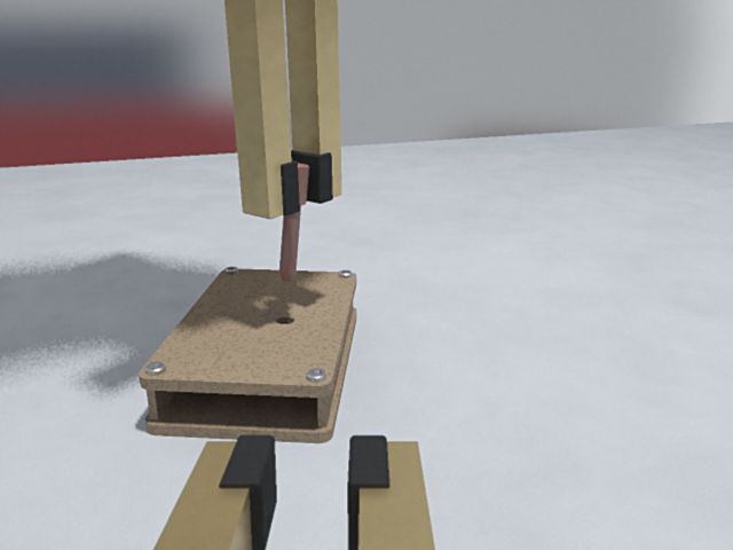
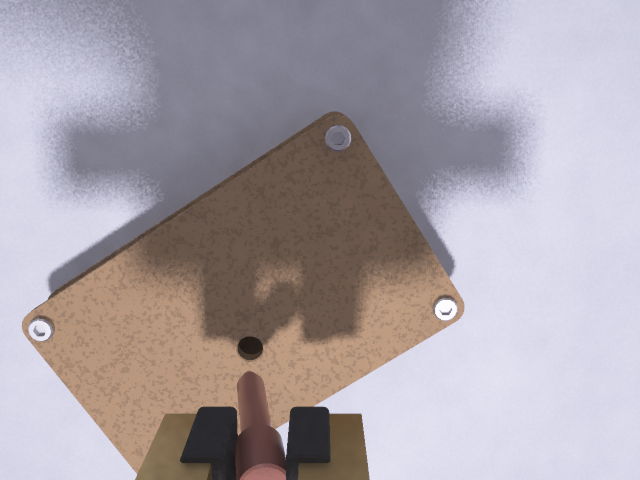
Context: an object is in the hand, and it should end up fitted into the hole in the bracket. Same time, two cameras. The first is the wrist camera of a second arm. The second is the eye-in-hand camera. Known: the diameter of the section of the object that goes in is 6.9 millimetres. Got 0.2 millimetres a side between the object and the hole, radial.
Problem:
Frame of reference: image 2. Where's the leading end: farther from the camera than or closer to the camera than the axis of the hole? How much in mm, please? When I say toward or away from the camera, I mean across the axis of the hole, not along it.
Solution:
farther, 0.6 mm
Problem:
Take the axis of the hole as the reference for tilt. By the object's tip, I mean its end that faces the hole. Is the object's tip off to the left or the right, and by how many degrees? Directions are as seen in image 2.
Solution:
The left, 8.1°
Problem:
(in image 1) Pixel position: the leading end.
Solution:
(287, 280)
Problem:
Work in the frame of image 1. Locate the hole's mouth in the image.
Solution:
(285, 320)
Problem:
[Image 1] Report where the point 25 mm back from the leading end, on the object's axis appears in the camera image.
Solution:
(291, 219)
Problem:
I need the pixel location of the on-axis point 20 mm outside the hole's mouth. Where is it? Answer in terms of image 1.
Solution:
(283, 274)
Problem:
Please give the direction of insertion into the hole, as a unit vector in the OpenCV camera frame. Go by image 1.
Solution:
[-0.01, 0.93, 0.36]
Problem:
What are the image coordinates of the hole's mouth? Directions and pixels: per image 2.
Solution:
(249, 348)
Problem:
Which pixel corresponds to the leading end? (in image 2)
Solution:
(249, 378)
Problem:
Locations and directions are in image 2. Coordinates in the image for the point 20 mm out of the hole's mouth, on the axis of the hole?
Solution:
(243, 380)
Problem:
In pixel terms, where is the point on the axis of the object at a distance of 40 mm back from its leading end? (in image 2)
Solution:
(261, 469)
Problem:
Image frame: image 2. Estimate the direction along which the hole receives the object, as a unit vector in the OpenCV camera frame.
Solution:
[-0.02, -0.24, 0.97]
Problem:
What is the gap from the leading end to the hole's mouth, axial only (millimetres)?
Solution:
17.2 mm
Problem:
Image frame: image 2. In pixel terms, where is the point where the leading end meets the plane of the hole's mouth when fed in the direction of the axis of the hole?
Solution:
(254, 351)
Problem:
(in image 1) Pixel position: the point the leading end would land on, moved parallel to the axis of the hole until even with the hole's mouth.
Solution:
(288, 319)
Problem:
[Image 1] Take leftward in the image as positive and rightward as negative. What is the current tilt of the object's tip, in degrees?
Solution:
6.4°
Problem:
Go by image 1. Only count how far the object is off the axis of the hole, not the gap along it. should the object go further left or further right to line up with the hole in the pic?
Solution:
further left
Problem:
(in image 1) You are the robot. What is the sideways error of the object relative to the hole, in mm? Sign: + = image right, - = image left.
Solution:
+1.4 mm
